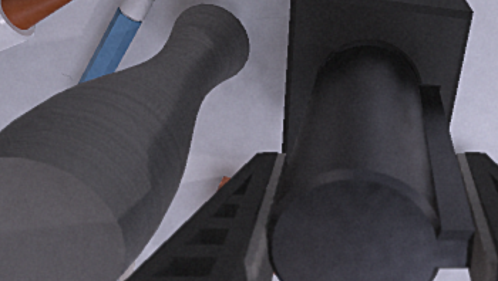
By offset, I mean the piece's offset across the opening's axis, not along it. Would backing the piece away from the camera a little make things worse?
No

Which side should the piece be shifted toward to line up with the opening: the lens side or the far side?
the far side

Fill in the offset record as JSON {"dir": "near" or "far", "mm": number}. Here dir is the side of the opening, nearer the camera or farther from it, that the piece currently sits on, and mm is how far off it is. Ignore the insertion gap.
{"dir": "near", "mm": 1.7}

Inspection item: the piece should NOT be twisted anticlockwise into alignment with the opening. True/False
True

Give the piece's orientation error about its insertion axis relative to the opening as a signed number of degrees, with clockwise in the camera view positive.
-7°
